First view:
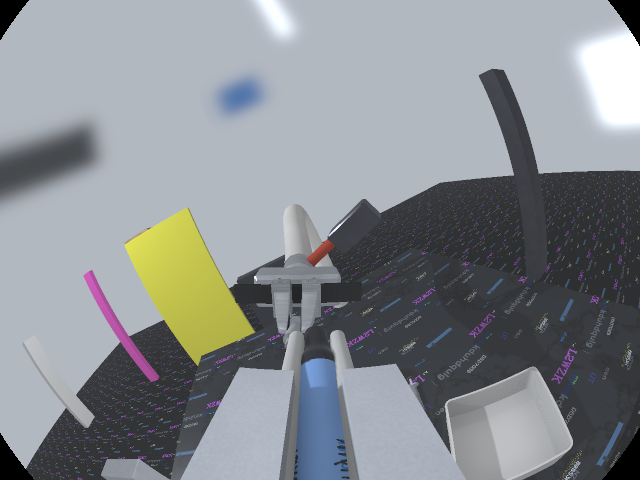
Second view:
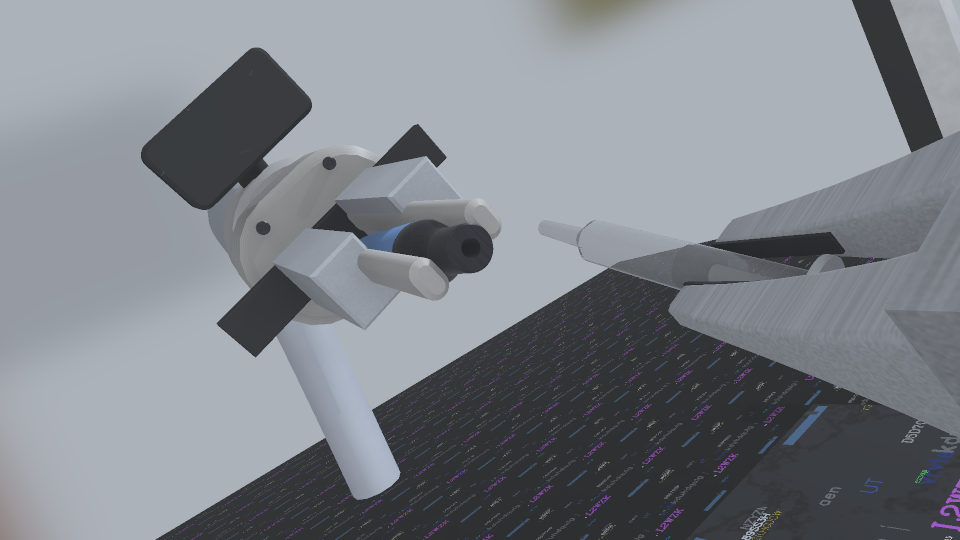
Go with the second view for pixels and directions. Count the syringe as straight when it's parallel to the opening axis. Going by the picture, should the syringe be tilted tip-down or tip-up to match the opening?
tip-down
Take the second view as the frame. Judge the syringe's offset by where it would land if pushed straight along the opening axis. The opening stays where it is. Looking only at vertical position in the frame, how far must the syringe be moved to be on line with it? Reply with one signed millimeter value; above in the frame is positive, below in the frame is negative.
-1.9 mm
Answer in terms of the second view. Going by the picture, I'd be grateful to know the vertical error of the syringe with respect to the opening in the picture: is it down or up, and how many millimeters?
Up, 1.9 mm
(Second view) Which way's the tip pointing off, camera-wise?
Toward the camera.
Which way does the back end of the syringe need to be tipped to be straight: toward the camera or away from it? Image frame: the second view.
The back end needs to be tipped toward the camera.
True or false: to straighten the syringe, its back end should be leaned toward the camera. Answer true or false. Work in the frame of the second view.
true
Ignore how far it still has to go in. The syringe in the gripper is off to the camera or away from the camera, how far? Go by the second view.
Away from the camera, 17.3 mm.
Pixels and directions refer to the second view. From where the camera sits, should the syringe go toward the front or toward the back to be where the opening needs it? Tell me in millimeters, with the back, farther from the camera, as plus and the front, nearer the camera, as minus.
-17.3 mm
